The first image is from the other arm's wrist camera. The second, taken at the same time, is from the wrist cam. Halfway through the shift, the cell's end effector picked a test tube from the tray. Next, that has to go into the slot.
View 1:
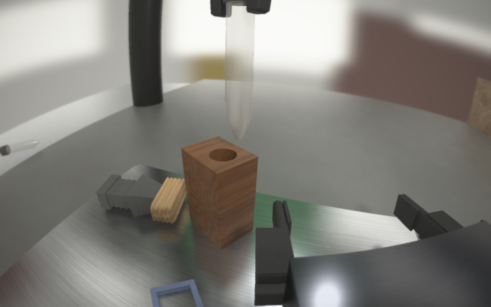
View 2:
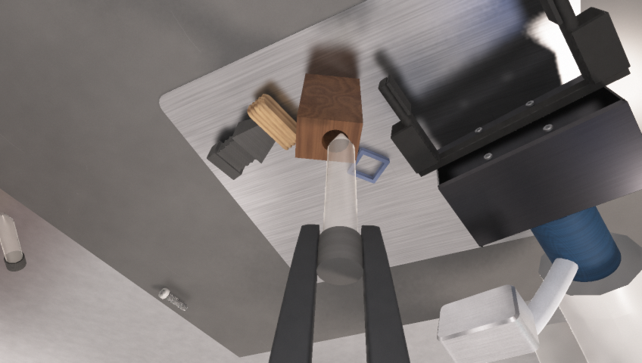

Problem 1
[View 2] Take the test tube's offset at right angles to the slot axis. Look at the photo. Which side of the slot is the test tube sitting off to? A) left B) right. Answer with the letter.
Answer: B
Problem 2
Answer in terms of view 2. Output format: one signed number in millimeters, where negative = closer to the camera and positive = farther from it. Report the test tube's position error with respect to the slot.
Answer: -9.0
